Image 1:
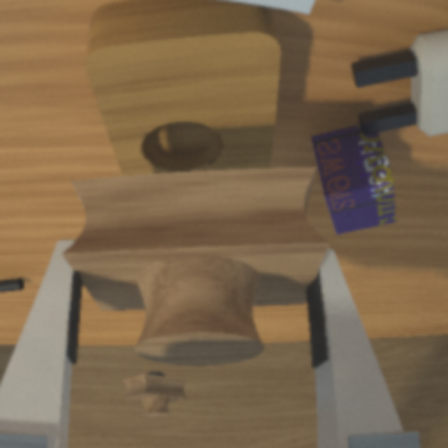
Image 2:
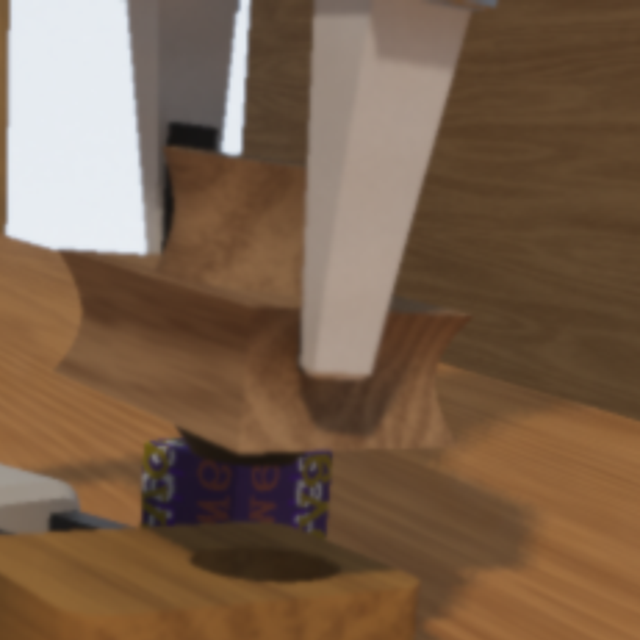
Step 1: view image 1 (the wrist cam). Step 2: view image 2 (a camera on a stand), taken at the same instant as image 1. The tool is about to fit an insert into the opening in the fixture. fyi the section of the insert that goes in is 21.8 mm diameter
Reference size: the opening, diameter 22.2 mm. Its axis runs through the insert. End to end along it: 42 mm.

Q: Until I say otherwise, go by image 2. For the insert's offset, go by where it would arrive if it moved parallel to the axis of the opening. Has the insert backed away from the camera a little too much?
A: Yes

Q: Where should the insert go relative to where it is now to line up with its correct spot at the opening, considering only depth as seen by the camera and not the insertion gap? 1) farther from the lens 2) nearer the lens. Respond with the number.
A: 2

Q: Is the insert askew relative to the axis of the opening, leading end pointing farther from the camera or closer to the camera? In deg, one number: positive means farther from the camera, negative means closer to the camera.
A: +2

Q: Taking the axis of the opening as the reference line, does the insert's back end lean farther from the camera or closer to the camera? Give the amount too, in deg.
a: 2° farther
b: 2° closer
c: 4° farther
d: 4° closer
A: b

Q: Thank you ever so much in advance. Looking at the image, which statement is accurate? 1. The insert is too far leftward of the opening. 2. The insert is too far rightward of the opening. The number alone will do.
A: 1

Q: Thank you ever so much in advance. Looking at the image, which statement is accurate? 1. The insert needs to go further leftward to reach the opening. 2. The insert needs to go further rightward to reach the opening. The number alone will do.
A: 2
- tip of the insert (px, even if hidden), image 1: (196,189)
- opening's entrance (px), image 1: (182,148)
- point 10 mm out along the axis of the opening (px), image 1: (184,177)
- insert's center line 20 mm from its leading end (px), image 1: (198,260)
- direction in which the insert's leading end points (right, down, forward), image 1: [0.02, -0.92, 0.38]
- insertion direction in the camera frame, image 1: [-0.01, -0.92, 0.38]
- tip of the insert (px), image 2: (244,455)
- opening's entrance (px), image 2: (264,562)
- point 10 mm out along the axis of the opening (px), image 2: (268,497)
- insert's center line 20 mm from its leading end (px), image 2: (254,318)
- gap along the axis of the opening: 0.016 m
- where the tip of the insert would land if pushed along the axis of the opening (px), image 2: (238,558)
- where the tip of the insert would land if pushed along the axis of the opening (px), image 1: (192,141)
